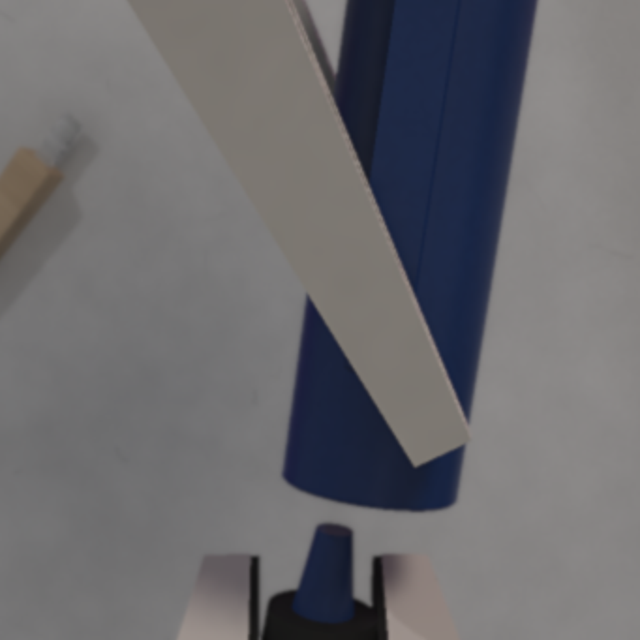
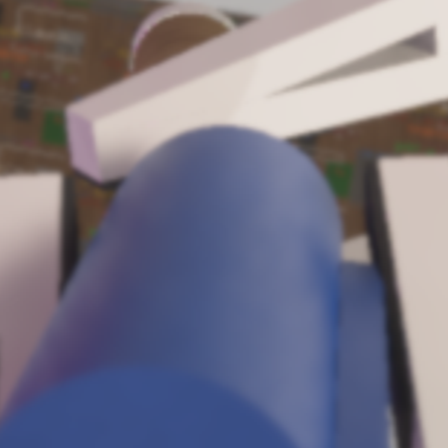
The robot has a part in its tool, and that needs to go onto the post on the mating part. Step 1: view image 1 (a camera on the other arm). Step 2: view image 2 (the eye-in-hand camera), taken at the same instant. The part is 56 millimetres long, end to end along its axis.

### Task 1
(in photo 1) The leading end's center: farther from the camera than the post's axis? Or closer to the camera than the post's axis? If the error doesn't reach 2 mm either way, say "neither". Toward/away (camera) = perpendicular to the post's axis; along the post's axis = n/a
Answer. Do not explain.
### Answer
neither

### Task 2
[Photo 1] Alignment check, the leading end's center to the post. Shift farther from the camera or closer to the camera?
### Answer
farther

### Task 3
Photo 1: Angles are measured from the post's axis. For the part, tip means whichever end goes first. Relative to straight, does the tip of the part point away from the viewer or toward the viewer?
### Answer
toward

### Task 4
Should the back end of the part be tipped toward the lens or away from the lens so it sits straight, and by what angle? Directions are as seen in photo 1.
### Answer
Toward the lens, 5°

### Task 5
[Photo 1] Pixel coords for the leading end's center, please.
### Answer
[368, 489]

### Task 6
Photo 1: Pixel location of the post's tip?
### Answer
[334, 529]

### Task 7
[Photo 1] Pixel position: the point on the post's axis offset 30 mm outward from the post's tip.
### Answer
[383, 193]

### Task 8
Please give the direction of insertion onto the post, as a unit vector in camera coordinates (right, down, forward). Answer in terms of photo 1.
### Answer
[-0.13, 0.95, 0.27]

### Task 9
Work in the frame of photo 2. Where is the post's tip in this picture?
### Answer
[203, 258]

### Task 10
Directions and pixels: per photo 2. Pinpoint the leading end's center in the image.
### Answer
[225, 237]

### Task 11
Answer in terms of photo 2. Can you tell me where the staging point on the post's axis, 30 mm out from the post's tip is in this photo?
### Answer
[213, 387]

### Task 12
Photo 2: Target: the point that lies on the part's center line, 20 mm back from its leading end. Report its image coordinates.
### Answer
[204, 317]

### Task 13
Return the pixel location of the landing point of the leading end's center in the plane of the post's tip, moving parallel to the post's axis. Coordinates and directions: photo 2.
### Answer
[223, 222]

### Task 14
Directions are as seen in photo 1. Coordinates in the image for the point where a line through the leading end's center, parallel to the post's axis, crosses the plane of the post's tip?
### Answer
[361, 538]
